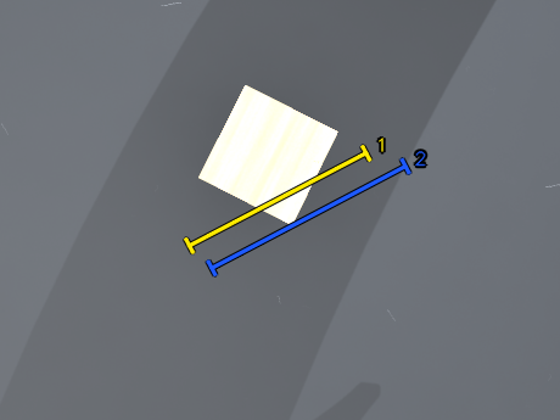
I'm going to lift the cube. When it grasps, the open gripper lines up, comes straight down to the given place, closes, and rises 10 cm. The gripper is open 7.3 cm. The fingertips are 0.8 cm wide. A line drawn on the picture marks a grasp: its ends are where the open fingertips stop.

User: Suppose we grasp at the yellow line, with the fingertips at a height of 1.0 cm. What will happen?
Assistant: It slips out as the fingers close.
